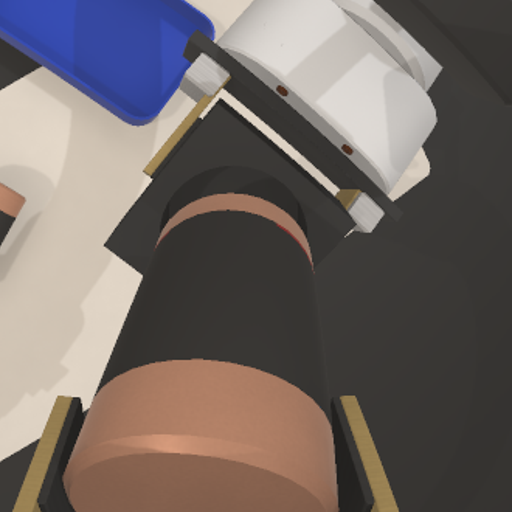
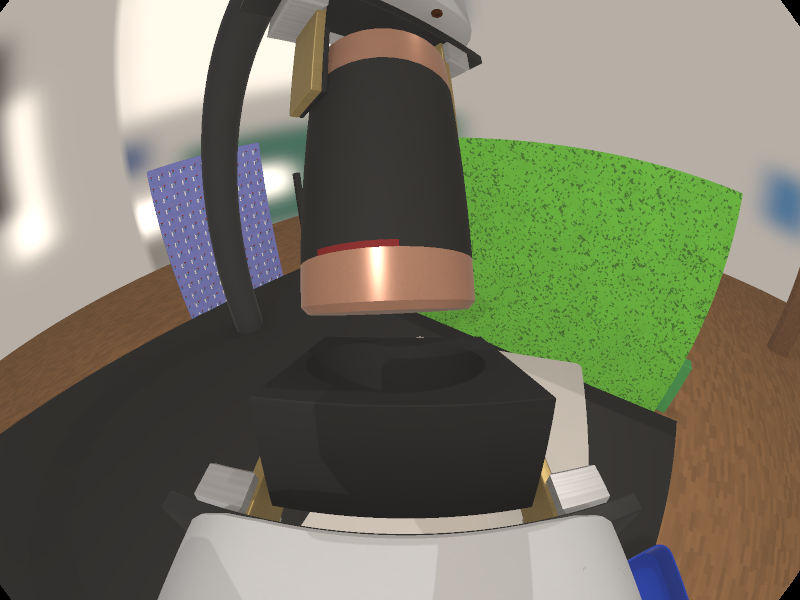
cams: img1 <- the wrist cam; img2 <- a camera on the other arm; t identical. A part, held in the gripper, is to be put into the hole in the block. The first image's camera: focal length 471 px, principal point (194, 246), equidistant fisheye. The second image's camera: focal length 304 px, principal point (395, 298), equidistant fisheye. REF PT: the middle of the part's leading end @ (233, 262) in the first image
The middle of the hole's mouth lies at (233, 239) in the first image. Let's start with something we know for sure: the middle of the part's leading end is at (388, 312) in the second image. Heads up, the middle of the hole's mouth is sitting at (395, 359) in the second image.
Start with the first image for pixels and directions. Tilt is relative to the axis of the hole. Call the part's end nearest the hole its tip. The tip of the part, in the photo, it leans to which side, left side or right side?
right
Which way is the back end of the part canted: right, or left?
It's canted left.
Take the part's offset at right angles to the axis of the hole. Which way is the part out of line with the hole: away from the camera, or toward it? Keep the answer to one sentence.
It is out of line away from the camera.
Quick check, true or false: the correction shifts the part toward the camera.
True
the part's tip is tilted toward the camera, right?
yes
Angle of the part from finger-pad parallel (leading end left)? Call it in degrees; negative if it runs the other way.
-7
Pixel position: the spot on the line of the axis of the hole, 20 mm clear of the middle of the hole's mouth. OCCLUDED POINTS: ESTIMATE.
(233, 261)
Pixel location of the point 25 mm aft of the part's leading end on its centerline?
(227, 307)
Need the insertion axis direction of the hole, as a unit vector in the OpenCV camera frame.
[0.08, -0.37, 0.93]
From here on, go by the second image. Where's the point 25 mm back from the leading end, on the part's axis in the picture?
(385, 232)
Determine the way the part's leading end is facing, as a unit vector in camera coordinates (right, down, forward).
[0.04, 1.00, -0.07]
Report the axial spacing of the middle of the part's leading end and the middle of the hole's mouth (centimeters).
1.41
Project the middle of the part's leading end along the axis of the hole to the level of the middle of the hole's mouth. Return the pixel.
(388, 357)
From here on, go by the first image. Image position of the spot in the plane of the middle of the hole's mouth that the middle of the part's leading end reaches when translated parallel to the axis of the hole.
(233, 247)
